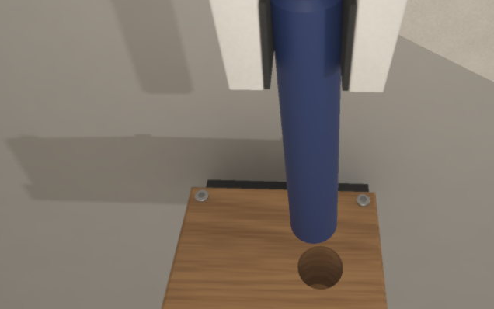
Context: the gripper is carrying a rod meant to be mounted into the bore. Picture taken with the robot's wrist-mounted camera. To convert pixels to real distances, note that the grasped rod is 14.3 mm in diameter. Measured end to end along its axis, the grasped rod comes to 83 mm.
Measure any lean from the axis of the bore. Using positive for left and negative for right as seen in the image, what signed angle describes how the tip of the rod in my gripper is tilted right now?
-3°

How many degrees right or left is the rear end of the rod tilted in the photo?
3° left.

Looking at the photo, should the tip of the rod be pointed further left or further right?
It should be pointed further left.

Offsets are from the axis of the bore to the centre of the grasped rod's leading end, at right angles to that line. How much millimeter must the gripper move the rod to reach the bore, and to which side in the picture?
3 mm to the right

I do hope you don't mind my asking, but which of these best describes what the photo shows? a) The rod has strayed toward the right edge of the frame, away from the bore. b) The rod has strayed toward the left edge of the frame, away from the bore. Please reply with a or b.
b

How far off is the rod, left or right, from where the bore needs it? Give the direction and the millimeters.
3 mm left
